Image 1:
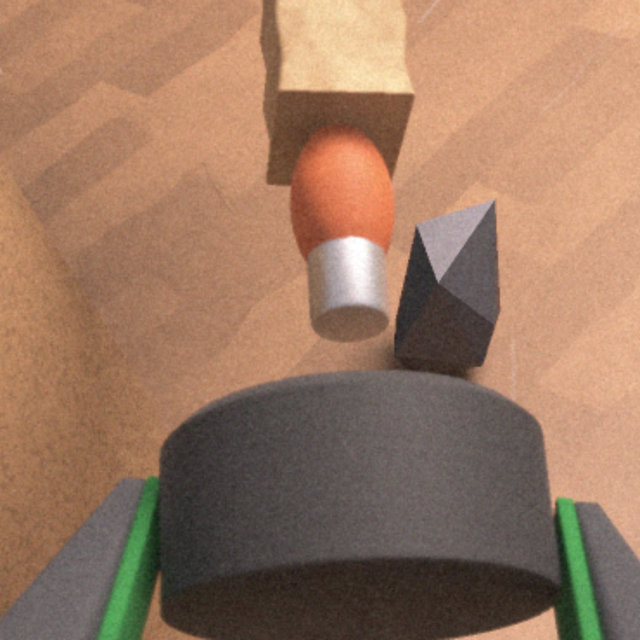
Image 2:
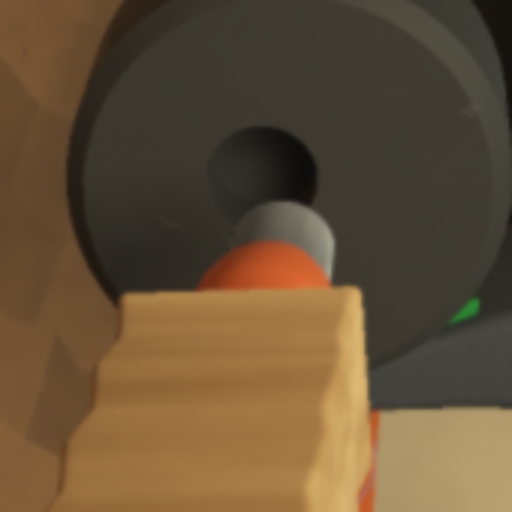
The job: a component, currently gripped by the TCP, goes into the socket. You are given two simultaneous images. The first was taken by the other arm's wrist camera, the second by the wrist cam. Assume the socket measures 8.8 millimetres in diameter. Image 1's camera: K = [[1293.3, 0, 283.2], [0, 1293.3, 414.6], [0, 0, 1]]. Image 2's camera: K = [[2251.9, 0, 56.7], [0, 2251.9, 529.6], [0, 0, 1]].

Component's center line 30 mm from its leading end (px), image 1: [332, 74]
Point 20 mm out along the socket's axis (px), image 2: [246, 290]
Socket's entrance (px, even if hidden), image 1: [362, 445]
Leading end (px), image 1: [350, 324]
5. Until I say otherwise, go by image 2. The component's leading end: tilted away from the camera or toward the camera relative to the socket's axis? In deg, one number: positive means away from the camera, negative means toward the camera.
-1
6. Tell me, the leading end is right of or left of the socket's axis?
Right
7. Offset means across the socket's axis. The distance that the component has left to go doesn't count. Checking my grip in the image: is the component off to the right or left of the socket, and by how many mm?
Right, 2.2 mm
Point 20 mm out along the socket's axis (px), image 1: [350, 255]
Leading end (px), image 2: [282, 247]
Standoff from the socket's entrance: 11.5 mm
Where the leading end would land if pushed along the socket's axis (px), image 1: [357, 437]
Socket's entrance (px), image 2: [261, 179]
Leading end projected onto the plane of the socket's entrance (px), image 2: [289, 186]
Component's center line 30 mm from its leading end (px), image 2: [229, 449]
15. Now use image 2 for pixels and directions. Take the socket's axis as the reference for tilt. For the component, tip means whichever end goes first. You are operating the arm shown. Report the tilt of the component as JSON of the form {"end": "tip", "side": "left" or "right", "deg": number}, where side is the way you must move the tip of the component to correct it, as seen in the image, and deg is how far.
{"end": "tip", "side": "left", "deg": 4}
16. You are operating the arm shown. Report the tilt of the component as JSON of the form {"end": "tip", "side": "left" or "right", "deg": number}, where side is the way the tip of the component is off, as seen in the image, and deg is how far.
{"end": "tip", "side": "right", "deg": 4}
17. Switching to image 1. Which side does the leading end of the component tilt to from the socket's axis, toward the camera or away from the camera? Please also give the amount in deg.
Toward, 4°
